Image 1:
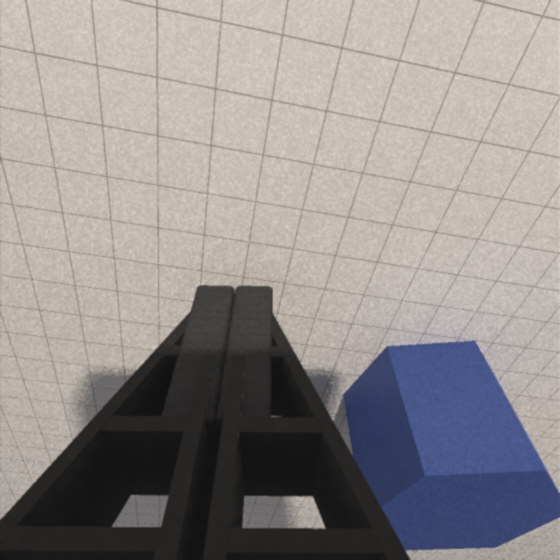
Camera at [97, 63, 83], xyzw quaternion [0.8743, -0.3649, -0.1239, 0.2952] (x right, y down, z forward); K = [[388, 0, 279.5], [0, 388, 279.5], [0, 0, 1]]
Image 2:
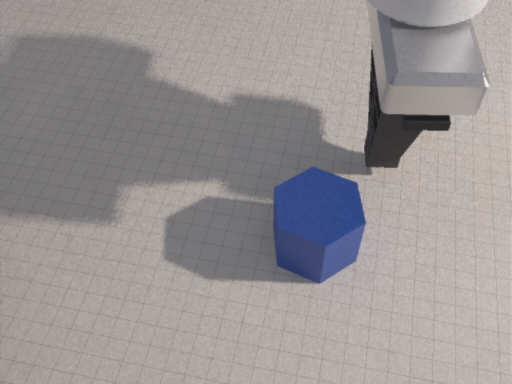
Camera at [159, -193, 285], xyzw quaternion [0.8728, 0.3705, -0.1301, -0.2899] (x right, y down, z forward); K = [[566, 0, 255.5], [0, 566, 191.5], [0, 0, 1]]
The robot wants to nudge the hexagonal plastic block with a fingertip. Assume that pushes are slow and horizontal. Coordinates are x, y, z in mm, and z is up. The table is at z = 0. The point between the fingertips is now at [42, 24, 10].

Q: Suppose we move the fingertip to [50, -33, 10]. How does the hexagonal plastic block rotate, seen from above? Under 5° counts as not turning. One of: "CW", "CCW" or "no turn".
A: no turn

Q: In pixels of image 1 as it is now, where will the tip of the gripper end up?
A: [394, 398]

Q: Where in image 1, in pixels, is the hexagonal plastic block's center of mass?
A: [440, 444]
